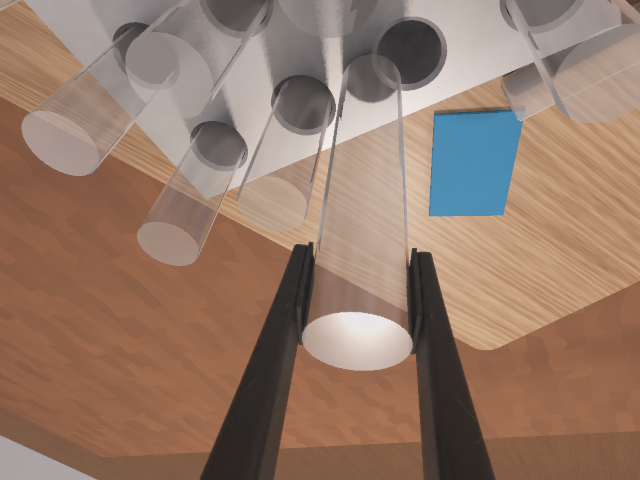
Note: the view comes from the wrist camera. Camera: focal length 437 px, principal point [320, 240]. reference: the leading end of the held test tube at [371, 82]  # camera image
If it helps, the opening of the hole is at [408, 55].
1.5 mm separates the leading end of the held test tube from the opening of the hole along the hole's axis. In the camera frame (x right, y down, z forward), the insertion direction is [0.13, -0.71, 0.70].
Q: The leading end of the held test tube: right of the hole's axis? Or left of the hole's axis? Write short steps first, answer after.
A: Tip at [371, 82], hole at [408, 55]
Gap along the axis ≈ 1.5 mm
Pushed straight in, it lands at [371, 81]
Its miss has a component of 36.3 px left
Scale that way ≈ 2.47 px/mm
Offset = 36.3 / 2.47 = 14.7 mm
=> Left

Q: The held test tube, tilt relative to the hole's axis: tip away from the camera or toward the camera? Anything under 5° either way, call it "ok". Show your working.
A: Tip at [371, 82]
50 mm back along its center line: [367, 152]
If it were straight, that would be at [363, 150]
The difference has a component of 2.1 px away from the camera
At about 2.51 px/mm, that's 2.1 / 2.51 = 0.8 mm
Its tail end leans asin(0.8 / 50) = 1° that way, so its tip points toward the camera
=> ok

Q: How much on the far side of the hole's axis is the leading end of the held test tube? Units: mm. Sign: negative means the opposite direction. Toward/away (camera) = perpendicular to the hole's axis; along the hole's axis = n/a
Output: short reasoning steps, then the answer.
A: Tip at [371, 82], hole at [408, 55]
Gap along the axis ≈ 1.5 mm
Pushed straight in, it lands at [371, 81]
Its miss has a component of 24.9 px away from the camera
Scale that way ≈ 2.4 px/mm
Offset = 24.9 / 2.4 = 10.4 mm
=> 10.4

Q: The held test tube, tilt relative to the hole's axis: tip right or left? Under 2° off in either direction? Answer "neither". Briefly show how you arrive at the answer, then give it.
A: Tip at [371, 82]
50 mm back along its center line: [367, 152]
If it were straight, that would be at [363, 150]
The difference has a component of 3.3 px right
At about 2.96 px/mm, that's 3.3 / 2.96 = 1.1 mm
Its tail end leans asin(1.1 / 50) = 1° that way, so its tip points left
=> neither
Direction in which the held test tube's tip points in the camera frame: [0.11, -0.72, 0.69]
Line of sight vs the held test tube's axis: 26°
